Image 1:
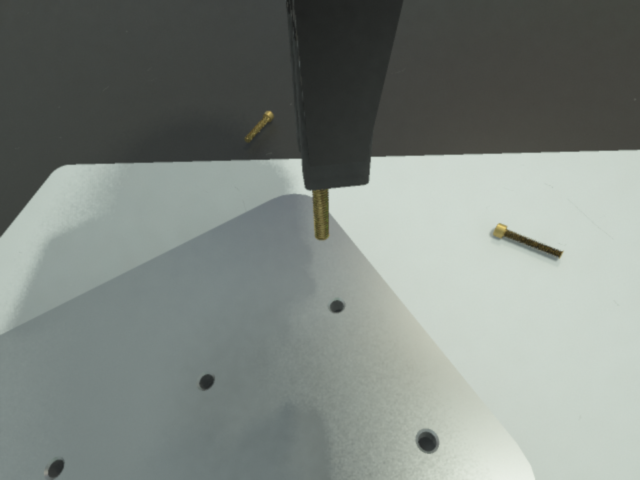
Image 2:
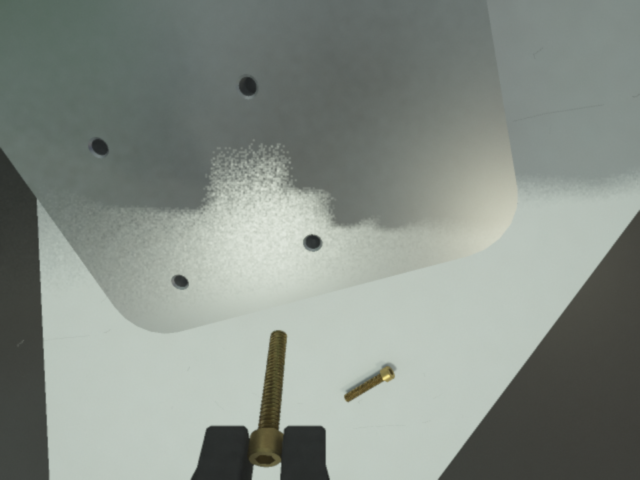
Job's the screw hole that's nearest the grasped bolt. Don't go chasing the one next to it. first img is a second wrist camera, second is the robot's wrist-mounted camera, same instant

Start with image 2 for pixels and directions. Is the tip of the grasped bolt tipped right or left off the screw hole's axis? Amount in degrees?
Left, 6.5 degrees
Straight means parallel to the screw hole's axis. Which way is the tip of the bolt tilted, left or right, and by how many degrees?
Left, 6.5 degrees
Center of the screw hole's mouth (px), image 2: [312, 243]
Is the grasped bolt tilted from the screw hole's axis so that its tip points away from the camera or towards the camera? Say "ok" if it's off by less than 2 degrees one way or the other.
Towards
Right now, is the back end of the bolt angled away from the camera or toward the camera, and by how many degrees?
Away from the camera, 7.2 degrees
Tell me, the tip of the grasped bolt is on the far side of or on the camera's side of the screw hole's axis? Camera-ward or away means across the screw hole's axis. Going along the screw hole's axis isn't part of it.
Far side
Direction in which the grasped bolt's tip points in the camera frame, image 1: [0.03, 0.69, 0.72]
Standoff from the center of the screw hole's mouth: 43.7 mm
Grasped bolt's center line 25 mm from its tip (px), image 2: [266, 446]
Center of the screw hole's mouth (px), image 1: [336, 305]
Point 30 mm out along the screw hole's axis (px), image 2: [301, 296]
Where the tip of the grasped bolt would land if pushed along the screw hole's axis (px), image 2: [302, 245]
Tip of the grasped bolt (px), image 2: [278, 335]
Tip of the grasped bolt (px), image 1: [321, 235]
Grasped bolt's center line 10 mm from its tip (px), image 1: [320, 206]
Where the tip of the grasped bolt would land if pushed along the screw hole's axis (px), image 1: [341, 313]
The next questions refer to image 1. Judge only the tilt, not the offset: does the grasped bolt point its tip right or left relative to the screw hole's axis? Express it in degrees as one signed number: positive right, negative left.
-8.6
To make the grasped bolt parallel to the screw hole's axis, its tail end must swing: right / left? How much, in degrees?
Left, 8.6 degrees
